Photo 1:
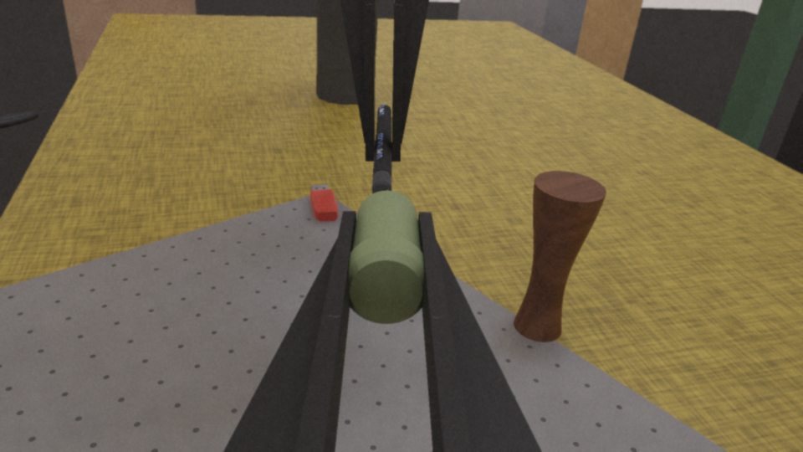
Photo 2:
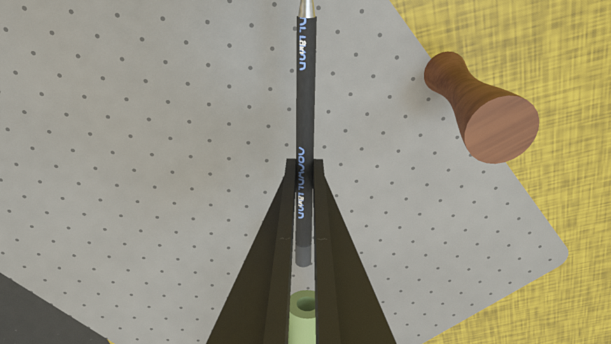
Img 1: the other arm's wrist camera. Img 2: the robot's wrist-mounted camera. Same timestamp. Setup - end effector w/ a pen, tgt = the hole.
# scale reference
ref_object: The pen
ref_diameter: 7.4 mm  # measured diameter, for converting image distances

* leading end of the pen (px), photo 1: [381, 190]
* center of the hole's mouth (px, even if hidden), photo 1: [387, 218]
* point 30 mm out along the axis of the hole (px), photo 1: [387, 184]
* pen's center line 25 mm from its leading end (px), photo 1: [382, 167]
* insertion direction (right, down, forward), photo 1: [0.01, 0.44, -0.90]
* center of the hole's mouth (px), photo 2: [307, 303]
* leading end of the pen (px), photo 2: [303, 264]
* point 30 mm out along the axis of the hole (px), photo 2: [308, 253]
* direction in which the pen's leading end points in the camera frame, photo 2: [-0.01, 0.90, 0.43]
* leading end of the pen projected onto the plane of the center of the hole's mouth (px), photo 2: [302, 303]
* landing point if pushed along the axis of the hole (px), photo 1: [380, 218]
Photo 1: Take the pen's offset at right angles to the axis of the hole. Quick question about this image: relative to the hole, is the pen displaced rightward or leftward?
It's displaced leftward.
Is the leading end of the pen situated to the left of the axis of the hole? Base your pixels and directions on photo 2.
yes
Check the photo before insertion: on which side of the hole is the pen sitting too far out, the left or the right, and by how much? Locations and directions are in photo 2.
The left, 2.2 mm
